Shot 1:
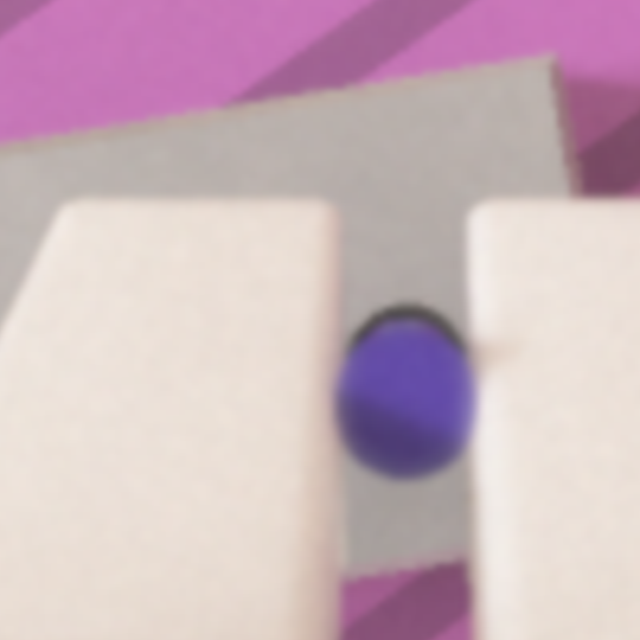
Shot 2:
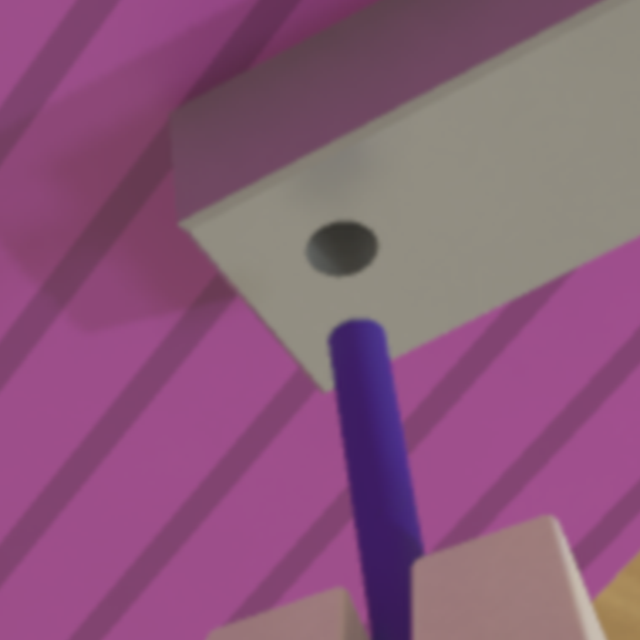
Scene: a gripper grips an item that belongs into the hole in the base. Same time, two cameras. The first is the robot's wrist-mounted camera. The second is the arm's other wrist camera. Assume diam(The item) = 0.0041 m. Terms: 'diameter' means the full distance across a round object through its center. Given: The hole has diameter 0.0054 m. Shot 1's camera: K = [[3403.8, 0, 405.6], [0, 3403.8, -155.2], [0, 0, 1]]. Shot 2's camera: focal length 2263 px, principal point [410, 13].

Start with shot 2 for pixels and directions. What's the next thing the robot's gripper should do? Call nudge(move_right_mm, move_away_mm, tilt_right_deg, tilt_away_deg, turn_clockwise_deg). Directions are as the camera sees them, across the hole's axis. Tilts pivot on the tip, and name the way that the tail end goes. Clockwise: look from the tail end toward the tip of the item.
nudge(0.0, 0.0, 0, 0, 0)
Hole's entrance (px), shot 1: [406, 366]
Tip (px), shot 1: [406, 371]
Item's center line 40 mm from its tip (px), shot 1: [405, 402]
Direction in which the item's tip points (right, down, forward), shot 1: [0.00, 0.13, 0.99]
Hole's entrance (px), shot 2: [342, 249]
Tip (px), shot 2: [356, 339]
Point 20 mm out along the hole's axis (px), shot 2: [374, 448]
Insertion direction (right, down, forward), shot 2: [-0.13, -0.57, 0.81]
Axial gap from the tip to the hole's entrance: 9.6 mm
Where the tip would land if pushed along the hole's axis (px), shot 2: [342, 249]
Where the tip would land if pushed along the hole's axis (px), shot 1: [406, 366]
